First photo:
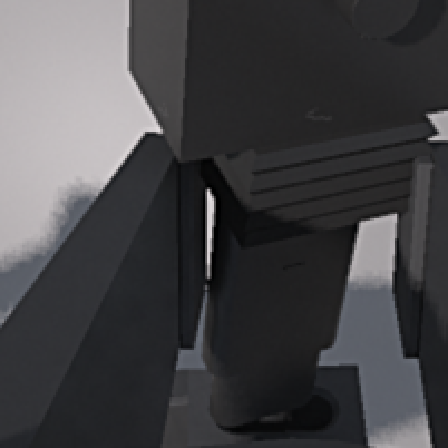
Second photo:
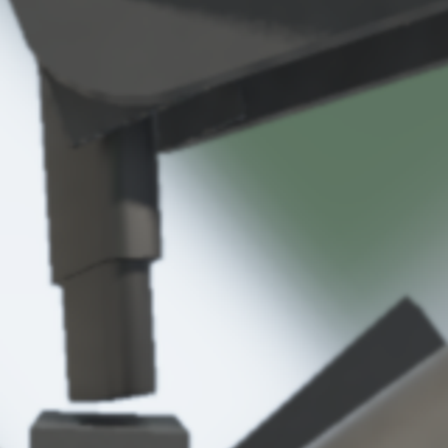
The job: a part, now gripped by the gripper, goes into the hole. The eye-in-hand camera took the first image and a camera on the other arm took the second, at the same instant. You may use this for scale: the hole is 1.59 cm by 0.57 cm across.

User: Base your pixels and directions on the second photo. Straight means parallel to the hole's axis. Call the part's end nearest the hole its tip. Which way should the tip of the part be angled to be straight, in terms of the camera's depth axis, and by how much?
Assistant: Away from the camera, 6°

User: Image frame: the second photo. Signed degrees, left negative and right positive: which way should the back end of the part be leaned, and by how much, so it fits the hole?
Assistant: +6°

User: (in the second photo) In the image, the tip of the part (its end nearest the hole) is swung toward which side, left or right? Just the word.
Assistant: right

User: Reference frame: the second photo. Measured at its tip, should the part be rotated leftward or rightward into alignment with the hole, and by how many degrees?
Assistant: Leftward, 6°

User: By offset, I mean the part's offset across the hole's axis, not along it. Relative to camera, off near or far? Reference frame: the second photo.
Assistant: Near

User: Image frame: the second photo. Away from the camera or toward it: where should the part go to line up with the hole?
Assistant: Away from it
